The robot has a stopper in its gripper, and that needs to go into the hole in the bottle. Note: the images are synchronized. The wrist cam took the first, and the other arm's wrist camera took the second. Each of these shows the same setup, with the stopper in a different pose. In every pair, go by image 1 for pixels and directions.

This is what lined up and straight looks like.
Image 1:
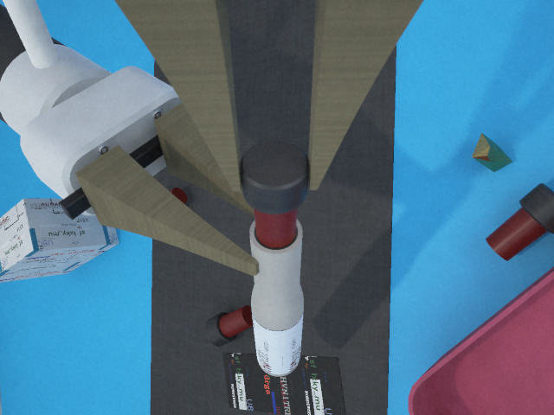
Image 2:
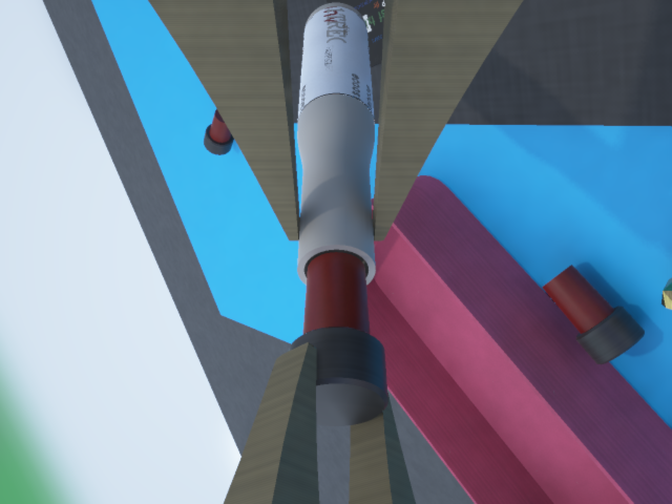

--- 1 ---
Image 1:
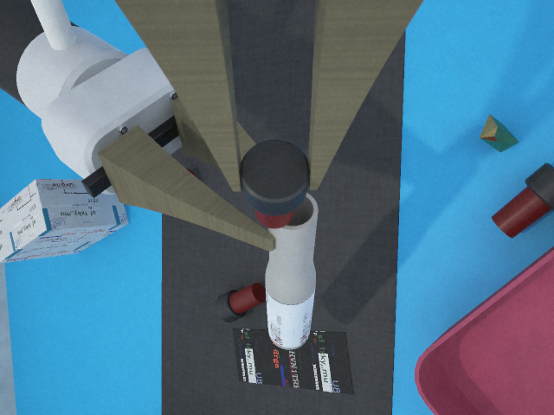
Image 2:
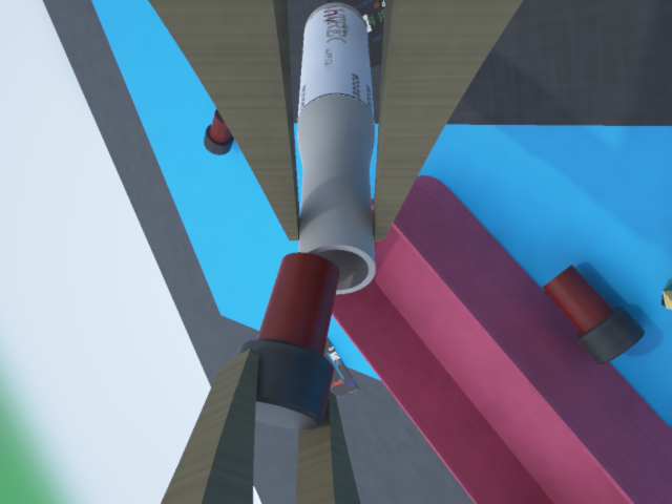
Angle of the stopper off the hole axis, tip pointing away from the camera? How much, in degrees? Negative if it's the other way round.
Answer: +16
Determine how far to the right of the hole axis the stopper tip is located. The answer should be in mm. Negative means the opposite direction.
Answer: -7.9
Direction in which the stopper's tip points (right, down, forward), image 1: [-0.01, 0.36, 0.93]
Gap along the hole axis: 2.5 mm

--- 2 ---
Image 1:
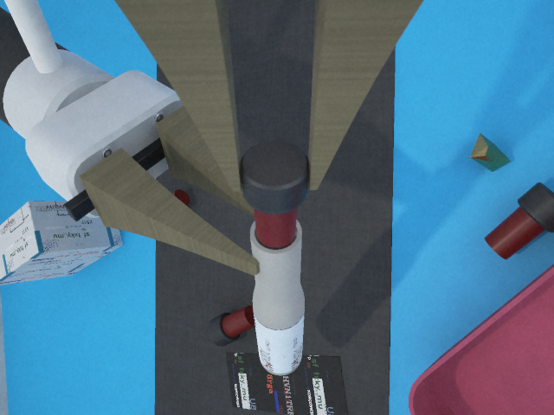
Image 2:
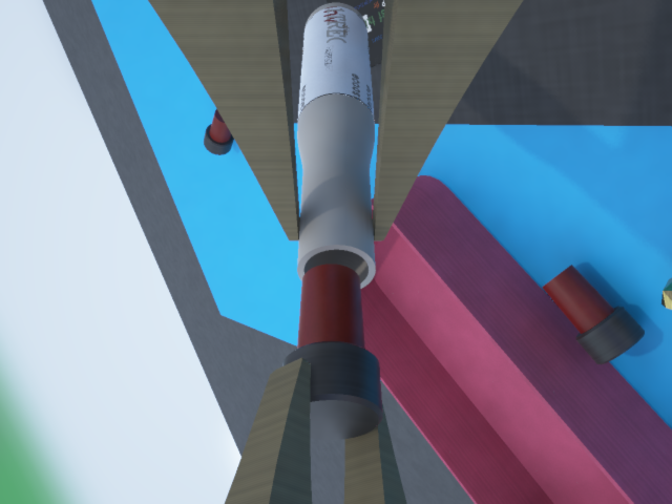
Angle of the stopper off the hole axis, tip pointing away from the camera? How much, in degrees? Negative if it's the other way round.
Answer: 0
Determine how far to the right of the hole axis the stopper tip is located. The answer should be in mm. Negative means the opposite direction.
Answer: 0.0
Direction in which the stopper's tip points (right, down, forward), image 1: [0.01, 0.63, 0.77]
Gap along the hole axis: 3.1 mm

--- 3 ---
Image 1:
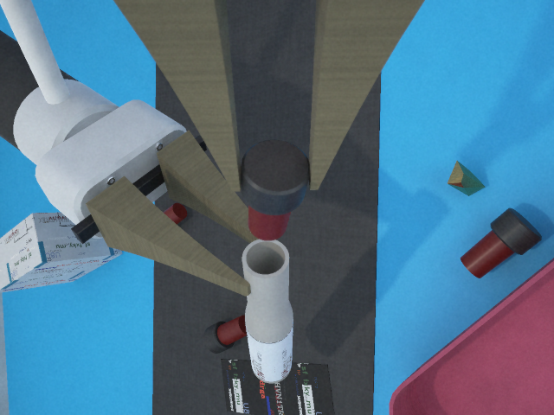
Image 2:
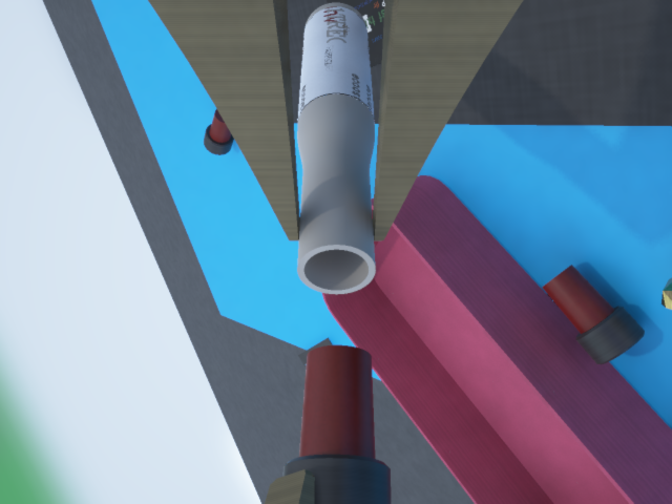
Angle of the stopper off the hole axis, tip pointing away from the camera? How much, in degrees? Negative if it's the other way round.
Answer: +7
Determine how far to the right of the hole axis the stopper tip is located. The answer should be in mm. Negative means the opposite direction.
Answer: +1.7
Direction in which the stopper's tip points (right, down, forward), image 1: [-0.09, 0.53, 0.84]
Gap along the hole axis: 27.5 mm

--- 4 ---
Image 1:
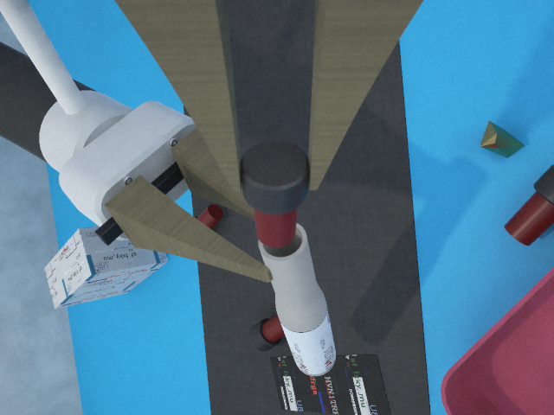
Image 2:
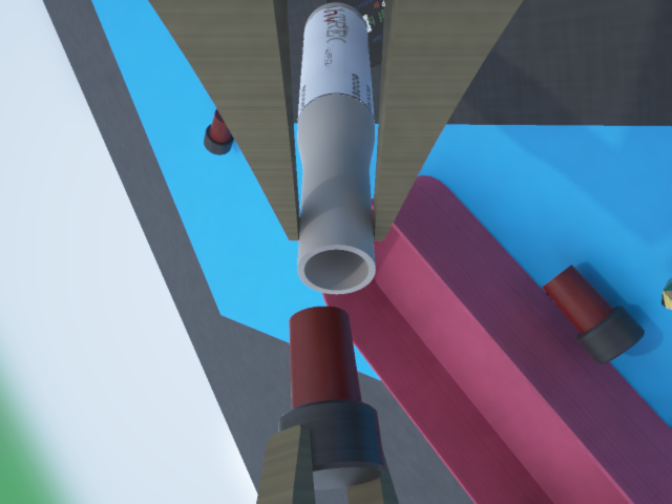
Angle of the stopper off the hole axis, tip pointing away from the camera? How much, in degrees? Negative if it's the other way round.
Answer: +3
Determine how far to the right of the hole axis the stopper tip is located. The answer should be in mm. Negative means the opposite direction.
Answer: -1.6
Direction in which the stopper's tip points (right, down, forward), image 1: [0.01, 0.63, 0.77]
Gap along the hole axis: 14.7 mm
